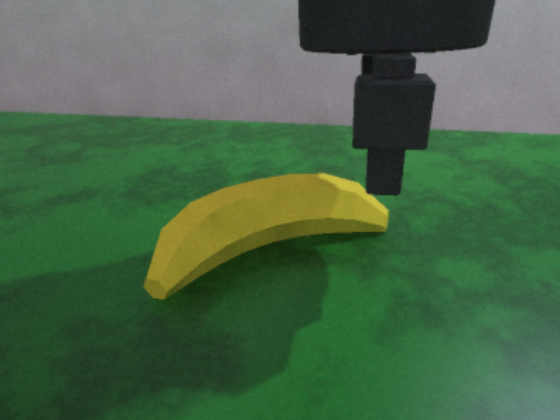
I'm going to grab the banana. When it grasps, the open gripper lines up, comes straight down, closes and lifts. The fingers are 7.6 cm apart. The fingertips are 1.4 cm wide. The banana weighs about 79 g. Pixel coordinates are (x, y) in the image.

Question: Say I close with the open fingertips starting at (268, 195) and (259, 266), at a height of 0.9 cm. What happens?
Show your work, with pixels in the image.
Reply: Way in: clear.
The fingers overlap it by 2.2 cm from their tips.
Width at the pads: 4.4 cm
Once gripped, the pads press on it about 10° from head-on.
Weight: about 79 g
Center of mass: (269, 217), 0.6 cm horizontally from the middle of where it's gripped
The pads can hold that.
Answer: It's held firmly, and lifts cleanly.
